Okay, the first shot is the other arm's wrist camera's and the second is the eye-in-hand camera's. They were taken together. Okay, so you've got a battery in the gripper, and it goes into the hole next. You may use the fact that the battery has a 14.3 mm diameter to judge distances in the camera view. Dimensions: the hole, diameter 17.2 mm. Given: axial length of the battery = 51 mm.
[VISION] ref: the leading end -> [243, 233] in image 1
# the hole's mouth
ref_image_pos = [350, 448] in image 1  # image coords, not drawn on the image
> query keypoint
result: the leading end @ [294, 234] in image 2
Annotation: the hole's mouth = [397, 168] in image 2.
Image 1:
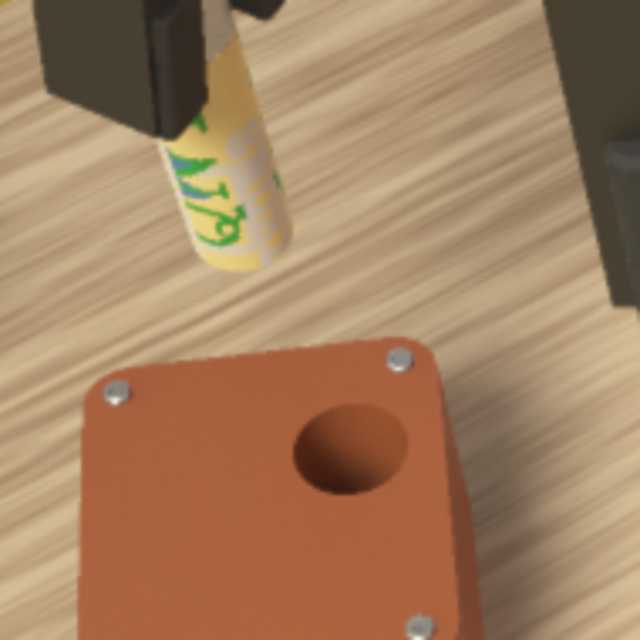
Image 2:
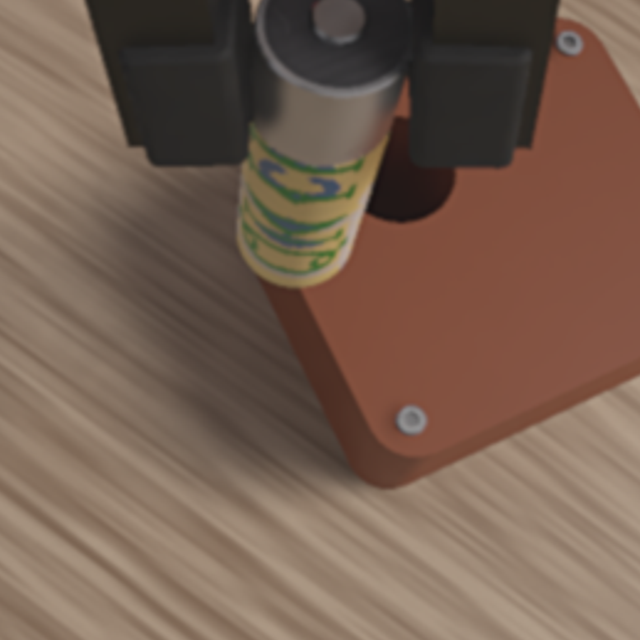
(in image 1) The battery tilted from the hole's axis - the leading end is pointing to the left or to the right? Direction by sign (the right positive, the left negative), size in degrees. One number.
-1
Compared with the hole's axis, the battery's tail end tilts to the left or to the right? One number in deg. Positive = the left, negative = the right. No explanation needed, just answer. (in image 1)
-1
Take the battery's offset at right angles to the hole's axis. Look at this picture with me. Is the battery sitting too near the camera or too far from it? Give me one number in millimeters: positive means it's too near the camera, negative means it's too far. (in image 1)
-23.5 mm
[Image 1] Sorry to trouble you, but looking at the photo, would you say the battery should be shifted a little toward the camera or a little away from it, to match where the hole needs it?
toward
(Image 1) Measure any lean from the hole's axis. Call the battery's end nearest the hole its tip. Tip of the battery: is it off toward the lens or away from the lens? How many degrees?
Away from the lens, 3°
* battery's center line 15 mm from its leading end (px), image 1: [217, 153]
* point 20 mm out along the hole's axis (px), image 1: [320, 354]
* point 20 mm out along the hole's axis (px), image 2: [415, 111]
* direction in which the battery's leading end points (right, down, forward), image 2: [-0.05, 0.13, 0.99]
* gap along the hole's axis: 22.0 mm
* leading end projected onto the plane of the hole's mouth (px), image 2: [289, 285]
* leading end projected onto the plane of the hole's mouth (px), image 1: [281, 343]
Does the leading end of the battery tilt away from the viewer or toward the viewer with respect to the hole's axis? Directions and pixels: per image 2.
toward
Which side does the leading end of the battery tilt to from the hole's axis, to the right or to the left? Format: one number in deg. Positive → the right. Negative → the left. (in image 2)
-2
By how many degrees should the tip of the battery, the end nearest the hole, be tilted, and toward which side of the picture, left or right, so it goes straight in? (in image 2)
2° to the right
